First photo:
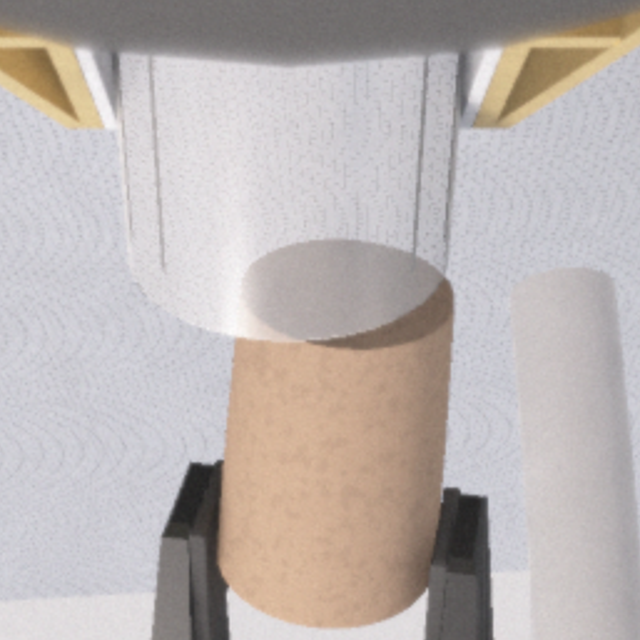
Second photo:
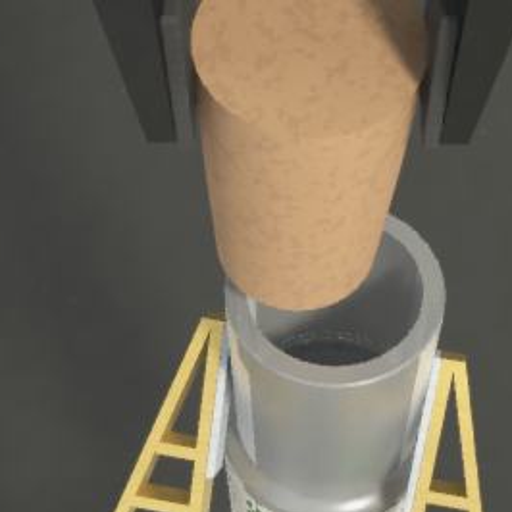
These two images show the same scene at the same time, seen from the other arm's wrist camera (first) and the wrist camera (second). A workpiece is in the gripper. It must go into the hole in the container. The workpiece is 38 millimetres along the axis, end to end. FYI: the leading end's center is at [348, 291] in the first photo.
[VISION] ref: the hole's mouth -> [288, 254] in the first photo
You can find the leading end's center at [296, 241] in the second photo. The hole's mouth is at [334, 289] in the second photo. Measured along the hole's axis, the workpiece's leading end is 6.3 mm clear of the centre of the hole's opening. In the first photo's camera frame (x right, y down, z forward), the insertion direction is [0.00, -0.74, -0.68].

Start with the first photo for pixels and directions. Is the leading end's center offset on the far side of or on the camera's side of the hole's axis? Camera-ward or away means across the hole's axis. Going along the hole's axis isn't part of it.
far side
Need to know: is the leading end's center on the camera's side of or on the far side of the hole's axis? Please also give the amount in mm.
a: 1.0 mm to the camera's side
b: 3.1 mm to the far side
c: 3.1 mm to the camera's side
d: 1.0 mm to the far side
b
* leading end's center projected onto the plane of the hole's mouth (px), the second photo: [296, 267]
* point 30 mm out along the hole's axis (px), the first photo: [288, 475]
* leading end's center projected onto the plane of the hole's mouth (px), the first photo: [349, 241]
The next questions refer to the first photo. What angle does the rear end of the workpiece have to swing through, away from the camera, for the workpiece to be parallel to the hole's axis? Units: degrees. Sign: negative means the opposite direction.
1
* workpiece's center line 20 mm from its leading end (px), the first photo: [335, 437]
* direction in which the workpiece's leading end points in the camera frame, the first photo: [0.05, -0.75, -0.66]
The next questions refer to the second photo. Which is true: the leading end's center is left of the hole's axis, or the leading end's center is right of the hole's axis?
left
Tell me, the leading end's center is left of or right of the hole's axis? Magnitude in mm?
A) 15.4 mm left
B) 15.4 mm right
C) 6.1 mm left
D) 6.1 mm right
C
